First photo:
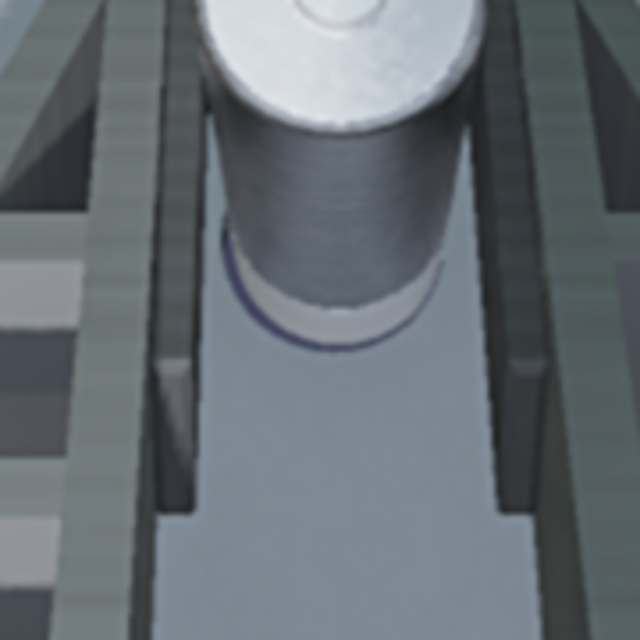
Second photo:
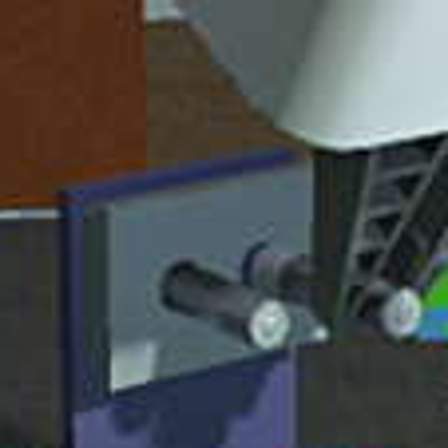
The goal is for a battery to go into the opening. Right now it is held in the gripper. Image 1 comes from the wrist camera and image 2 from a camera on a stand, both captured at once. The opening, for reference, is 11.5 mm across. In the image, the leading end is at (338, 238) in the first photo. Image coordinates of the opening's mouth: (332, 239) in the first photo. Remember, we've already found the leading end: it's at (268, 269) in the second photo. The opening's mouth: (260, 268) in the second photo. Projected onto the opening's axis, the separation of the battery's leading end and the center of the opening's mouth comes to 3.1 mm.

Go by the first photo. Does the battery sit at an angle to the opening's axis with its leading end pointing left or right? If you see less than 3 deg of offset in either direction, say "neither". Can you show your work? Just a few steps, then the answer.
Leading end at (338, 238)
30 mm back along its center line: (339, 87)
If it were straight, that would be at (351, 58)
The difference has a component of 12.8 px left
At about 24.97 px/mm, that's 12.8 / 24.97 = 0.5 mm
Its rear end leans asin(0.5 / 30) = 1° that way, so its leading end points right
Answer: neither
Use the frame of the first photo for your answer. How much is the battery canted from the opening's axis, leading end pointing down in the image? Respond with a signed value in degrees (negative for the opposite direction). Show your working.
Leading end at (338, 238)
30 mm back along its center line: (339, 87)
If it were straight, that would be at (351, 58)
The difference has a component of 29.5 px down in the image
At about 24.18 px/mm, that's 29.5 / 24.18 = 1.2 mm
Its rear end leans asin(1.2 / 30) = 2° that way, so its leading end points up in the image
Answer: -2
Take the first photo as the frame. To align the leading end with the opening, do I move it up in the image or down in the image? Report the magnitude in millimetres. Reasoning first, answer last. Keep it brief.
Leading end at (338, 238), opening at (332, 239)
Gap along the axis ≈ 3.1 mm
Pushed straight in, it lands at (337, 252)
Its miss has a component of 13.3 px down in the image
Scale that way ≈ 19.52 px/mm
Offset = 13.3 / 19.52 = 0.7 mm
Answer: 0.7 mm up
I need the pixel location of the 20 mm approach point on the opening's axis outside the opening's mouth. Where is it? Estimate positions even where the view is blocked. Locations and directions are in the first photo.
(339, 131)
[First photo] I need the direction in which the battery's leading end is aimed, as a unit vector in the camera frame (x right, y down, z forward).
[0.02, 0.40, 0.92]
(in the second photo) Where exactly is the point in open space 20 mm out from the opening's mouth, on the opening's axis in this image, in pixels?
(318, 291)
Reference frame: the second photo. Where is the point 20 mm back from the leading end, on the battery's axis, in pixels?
(327, 288)
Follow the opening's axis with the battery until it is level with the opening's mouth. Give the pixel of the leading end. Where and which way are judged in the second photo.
(259, 265)
